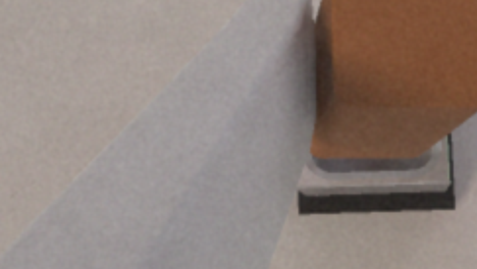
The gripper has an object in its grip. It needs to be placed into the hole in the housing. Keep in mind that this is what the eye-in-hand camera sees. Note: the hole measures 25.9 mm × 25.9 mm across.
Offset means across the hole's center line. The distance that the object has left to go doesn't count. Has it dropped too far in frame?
Yes

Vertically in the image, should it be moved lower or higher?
Higher

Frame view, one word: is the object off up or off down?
down

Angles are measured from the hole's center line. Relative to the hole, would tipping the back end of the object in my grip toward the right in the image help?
No

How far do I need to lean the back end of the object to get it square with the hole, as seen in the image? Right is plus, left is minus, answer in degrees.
-11°

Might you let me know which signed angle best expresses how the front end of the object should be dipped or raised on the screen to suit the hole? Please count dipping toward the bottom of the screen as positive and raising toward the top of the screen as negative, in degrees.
-2°

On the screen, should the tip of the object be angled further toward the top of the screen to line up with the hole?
Yes
